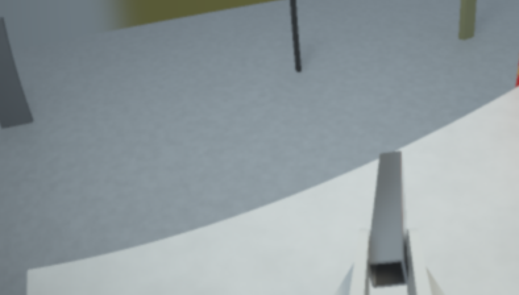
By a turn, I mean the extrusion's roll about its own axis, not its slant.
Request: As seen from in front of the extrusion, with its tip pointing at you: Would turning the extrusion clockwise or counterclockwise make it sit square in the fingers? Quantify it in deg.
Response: counterclockwise, 9°
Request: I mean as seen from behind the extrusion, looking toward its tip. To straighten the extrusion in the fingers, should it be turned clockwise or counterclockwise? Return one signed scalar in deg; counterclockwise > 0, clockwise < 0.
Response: -9
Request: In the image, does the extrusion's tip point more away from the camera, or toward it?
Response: away
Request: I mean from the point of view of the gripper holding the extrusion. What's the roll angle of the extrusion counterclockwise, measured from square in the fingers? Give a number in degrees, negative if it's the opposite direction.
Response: +9
